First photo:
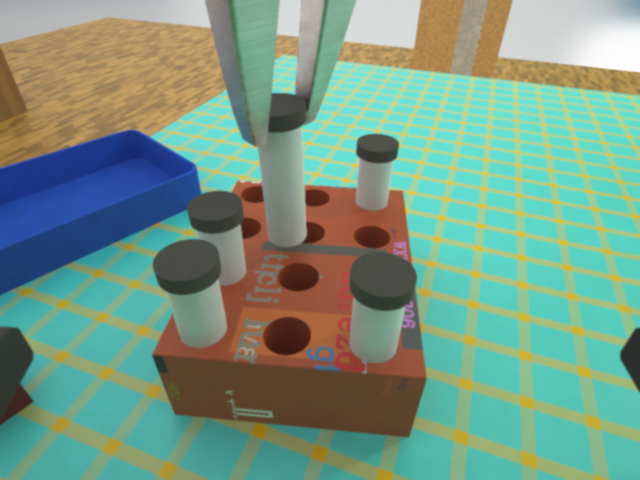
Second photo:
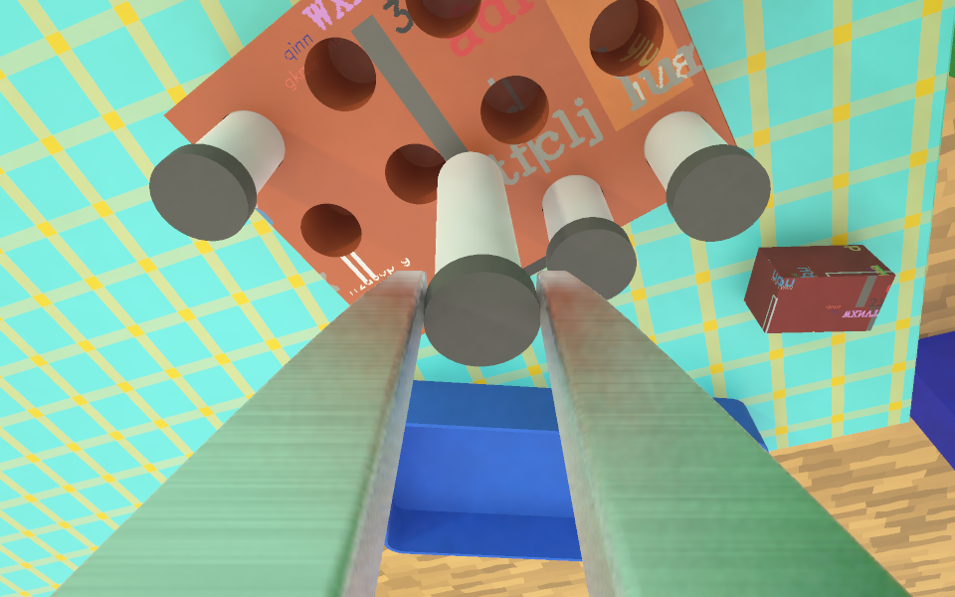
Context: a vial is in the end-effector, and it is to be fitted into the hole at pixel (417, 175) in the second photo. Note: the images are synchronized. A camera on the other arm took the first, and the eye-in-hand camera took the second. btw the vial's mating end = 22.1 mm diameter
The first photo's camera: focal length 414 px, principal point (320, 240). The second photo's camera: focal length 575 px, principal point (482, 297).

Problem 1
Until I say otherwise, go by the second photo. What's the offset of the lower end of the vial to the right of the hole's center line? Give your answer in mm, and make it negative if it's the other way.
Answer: +18.4
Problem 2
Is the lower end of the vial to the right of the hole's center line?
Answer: yes
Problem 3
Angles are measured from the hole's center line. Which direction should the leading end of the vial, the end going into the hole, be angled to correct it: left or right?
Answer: right
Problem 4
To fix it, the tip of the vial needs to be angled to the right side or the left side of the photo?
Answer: It needs to be angled to the right side.
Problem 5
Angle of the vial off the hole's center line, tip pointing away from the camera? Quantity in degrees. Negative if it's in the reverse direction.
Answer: +1
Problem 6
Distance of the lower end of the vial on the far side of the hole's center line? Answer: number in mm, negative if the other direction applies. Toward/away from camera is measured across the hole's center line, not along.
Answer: -4.3
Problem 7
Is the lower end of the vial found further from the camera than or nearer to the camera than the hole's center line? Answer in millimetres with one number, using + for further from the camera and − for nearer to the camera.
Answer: -4.3
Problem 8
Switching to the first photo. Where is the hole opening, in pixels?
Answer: (307, 232)
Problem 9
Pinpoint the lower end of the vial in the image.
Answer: (287, 235)
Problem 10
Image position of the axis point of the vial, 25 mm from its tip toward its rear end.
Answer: (284, 200)
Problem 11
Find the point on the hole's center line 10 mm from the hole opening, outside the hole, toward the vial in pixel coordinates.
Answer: (306, 219)
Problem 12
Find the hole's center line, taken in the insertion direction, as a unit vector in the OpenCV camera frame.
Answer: [-0.02, 0.79, 0.62]
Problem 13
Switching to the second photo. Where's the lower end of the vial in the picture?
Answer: (470, 182)
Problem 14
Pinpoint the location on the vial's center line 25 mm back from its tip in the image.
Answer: (473, 215)
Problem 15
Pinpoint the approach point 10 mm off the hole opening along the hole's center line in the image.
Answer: (414, 186)
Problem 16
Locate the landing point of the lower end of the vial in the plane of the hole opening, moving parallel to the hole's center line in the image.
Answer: (470, 171)
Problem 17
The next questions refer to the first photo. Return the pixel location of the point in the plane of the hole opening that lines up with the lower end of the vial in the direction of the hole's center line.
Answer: (288, 247)
